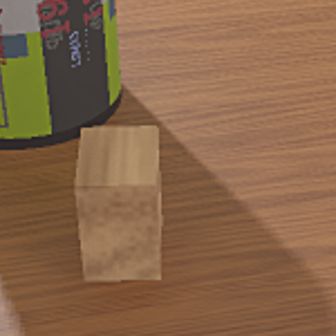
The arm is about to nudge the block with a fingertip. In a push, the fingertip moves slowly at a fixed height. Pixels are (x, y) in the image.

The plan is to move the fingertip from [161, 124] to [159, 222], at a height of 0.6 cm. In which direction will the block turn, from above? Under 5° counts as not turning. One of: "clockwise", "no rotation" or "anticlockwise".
clockwise
